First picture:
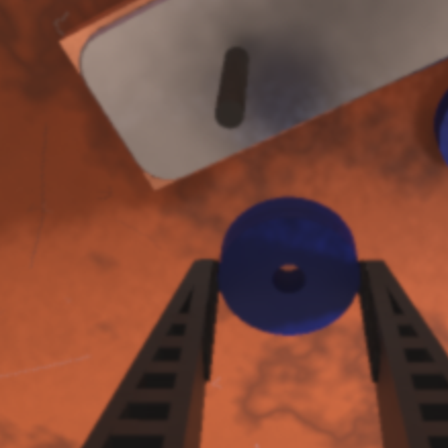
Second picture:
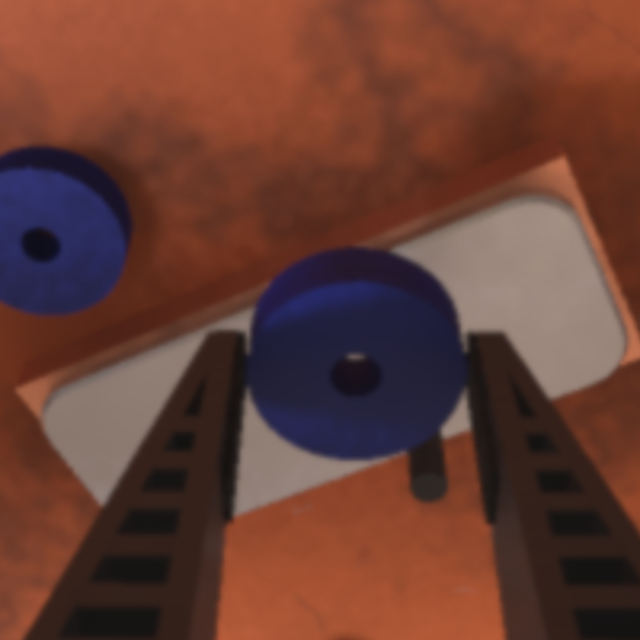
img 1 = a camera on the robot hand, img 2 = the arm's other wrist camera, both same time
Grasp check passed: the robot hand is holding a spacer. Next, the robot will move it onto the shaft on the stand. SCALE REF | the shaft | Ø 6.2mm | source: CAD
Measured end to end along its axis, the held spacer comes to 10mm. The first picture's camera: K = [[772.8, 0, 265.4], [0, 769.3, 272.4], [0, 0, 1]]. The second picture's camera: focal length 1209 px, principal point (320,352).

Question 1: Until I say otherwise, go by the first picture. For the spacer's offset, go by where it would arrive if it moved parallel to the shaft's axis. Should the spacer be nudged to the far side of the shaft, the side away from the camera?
No
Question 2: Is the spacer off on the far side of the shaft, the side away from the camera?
Yes
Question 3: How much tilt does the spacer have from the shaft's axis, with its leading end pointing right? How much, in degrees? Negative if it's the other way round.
0
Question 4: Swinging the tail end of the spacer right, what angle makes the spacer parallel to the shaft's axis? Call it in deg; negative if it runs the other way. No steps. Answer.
0
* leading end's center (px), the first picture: (288,256)
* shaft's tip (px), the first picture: (229,114)
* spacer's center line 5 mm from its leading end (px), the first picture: (288,268)
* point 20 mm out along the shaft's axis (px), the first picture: (224,155)
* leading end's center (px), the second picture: (355,337)
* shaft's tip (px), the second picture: (429,488)
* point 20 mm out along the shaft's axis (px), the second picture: (437,577)
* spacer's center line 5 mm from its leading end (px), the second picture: (355,357)
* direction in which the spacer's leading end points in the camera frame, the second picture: [0.01, -0.57, 0.82]
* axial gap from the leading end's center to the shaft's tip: 3.8 mm
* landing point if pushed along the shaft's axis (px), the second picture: (354,323)
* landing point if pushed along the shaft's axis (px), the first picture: (288,247)
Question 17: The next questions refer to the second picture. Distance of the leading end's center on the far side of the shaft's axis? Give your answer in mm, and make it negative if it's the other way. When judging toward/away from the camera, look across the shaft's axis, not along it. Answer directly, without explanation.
-33.0
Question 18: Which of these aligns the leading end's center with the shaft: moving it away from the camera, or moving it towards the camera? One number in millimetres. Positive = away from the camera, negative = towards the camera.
33.0
